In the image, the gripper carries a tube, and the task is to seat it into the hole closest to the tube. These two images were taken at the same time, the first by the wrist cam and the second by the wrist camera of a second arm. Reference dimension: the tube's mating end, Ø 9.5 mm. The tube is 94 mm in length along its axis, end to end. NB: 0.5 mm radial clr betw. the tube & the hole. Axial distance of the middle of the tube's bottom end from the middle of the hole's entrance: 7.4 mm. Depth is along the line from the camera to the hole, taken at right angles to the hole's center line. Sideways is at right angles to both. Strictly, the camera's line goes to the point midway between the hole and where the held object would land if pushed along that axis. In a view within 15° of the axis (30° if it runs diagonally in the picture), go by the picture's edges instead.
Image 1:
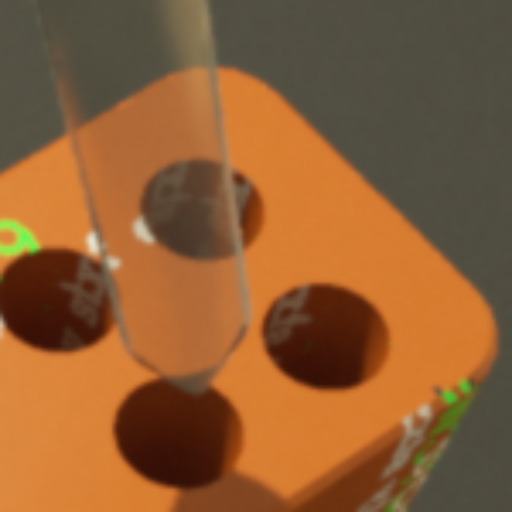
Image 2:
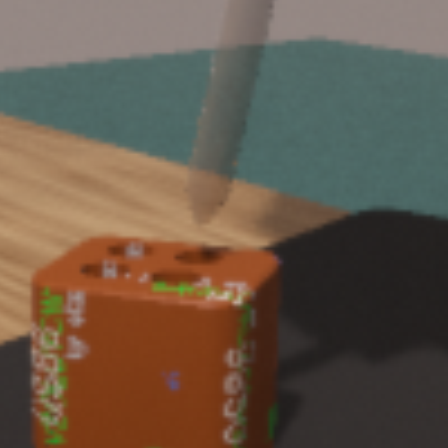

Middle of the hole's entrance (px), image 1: [178, 432]
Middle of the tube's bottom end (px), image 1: [196, 380]
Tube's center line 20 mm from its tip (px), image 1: [165, 224]
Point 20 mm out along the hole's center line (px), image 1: [231, 279]
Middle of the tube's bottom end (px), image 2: [199, 224]
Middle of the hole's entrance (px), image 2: [198, 257]
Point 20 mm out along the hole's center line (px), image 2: [200, 167]
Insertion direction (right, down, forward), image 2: [0.01, 0.98, 0.20]
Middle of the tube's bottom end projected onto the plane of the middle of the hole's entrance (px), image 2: [199, 257]
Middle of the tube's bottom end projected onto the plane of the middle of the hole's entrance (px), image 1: [178, 432]
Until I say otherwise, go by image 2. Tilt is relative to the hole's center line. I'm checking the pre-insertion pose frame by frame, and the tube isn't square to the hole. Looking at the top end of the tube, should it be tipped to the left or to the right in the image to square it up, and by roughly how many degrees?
To the left, about 10.9°
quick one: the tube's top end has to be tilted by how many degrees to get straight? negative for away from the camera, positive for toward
-13.4°
